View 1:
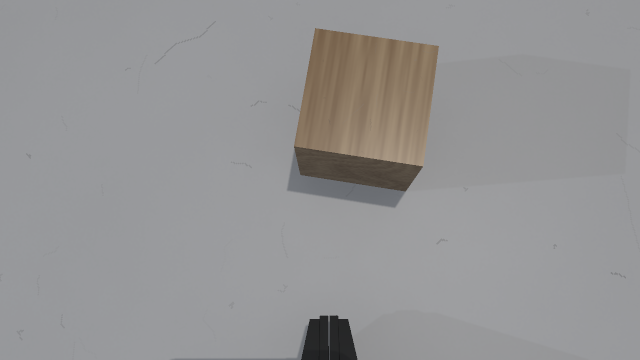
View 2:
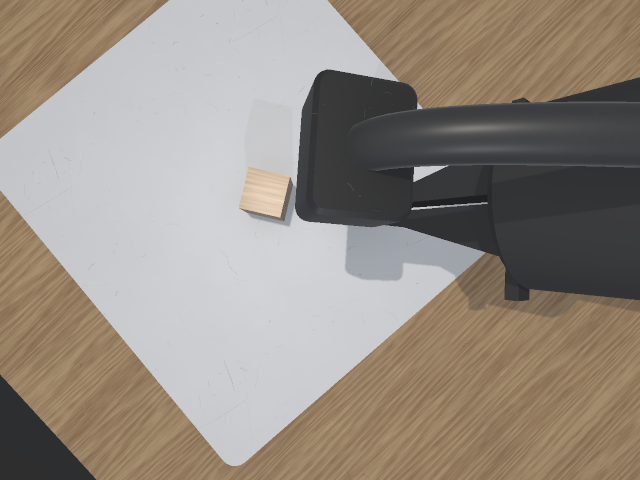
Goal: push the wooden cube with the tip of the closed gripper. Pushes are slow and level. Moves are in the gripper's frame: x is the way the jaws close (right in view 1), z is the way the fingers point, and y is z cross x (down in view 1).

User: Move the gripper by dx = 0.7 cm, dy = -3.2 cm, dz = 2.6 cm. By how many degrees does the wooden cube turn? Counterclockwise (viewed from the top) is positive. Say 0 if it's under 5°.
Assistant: 0

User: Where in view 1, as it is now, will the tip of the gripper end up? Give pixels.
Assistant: (356, 167)
